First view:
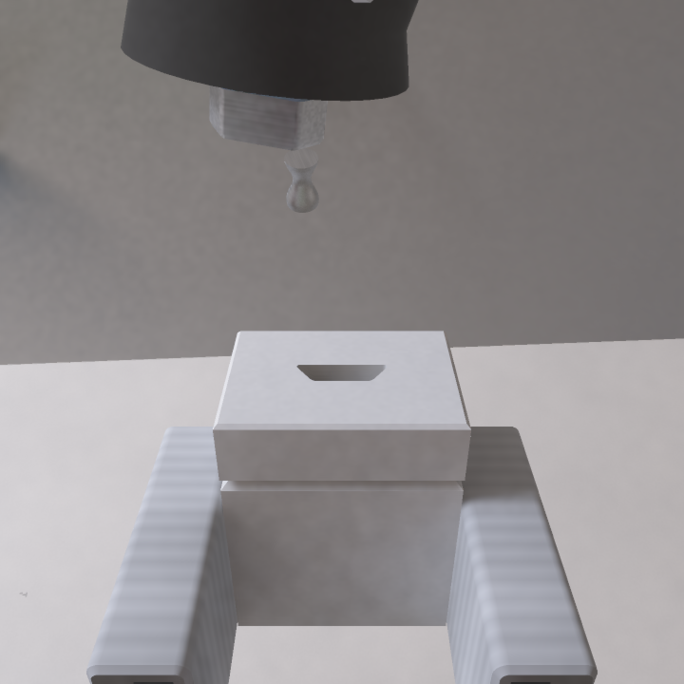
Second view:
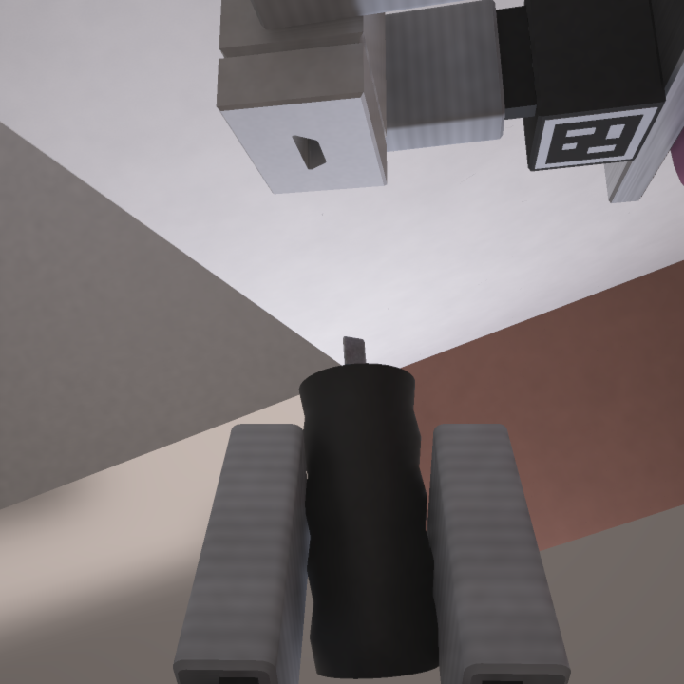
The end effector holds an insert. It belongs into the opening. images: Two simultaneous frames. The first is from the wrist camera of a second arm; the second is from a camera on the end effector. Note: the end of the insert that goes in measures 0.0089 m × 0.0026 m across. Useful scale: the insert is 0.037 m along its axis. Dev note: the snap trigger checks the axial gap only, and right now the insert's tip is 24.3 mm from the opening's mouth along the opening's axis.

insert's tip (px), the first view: (262, 138)
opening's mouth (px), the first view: (341, 372)
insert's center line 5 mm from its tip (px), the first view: (266, 69)
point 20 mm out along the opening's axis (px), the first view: (341, 176)
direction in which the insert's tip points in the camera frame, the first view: [-0.12, 0.79, 0.60]
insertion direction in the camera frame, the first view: [0.00, 0.85, 0.53]
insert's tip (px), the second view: (354, 347)
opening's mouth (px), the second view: (311, 152)
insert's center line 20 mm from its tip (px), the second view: (366, 507)
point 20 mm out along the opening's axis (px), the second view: (309, 303)
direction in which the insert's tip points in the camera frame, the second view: [-0.06, -0.94, 0.34]
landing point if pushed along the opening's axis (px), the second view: (354, 171)
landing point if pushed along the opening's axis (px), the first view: (278, 400)
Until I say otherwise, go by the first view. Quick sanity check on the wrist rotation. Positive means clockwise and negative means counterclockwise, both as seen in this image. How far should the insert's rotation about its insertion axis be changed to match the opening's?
-8°
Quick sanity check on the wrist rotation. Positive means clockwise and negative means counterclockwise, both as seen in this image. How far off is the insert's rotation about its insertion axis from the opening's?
8°
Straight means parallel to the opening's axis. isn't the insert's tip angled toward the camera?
no
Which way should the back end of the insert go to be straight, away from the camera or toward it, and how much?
Away from the camera, 6 degrees.
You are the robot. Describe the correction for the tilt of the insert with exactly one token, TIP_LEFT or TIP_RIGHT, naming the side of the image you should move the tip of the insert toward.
TIP_RIGHT
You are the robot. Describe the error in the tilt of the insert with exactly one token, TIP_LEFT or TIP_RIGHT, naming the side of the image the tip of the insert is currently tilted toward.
TIP_LEFT
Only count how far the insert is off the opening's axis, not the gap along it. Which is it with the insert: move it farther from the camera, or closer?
Move it farther from the camera, 4 mm.
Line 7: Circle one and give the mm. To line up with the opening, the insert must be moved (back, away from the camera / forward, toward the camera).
Back, away from the camera, 4 mm
